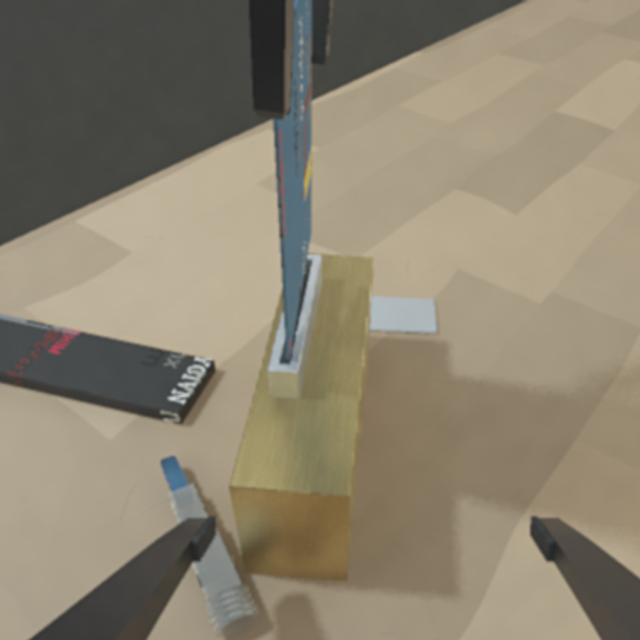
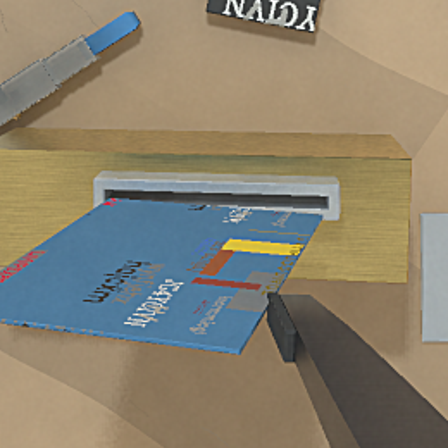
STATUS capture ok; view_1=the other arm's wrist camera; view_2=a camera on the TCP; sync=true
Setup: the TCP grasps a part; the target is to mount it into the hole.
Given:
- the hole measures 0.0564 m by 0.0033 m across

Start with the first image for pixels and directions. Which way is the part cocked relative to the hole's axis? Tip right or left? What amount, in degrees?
Left, 1 deg
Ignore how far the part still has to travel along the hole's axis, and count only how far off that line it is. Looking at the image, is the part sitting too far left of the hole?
No
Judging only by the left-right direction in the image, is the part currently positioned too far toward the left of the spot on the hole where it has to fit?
No
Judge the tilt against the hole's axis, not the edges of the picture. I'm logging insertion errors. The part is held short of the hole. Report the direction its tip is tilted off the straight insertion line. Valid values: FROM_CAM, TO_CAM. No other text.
FROM_CAM
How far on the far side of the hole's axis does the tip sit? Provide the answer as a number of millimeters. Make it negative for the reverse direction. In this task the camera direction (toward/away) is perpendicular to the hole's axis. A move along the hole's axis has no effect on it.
-0.1
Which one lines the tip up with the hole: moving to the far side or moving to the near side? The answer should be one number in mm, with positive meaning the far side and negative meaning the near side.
0.1
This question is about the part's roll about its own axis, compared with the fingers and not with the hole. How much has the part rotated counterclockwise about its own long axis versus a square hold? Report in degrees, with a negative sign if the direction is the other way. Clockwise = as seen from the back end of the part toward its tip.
1
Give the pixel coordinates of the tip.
(299, 292)
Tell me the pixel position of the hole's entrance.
(297, 306)
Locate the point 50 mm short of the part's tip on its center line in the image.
(296, 160)
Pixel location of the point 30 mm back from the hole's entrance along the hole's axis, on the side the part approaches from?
(293, 224)
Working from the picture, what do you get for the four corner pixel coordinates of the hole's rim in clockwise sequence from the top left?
(303, 257), (313, 258), (289, 364), (278, 363)
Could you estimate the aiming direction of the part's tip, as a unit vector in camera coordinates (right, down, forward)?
[-0.08, 0.54, 0.84]
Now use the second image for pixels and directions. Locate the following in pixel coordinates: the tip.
(212, 207)
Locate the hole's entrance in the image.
(213, 199)
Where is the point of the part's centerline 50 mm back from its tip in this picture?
(148, 267)
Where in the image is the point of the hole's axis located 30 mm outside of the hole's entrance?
(205, 226)
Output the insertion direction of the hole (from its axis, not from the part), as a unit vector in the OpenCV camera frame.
[0.17, -0.12, 0.98]
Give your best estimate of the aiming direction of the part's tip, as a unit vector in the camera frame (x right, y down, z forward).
[0.36, -0.16, 0.92]
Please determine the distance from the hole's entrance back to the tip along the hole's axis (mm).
5.4 mm
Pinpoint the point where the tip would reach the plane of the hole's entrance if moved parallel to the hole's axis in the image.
(213, 203)
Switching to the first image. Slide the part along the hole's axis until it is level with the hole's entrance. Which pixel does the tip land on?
(300, 306)
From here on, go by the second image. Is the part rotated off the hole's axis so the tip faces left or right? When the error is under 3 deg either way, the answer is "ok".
Right
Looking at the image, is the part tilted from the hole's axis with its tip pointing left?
No
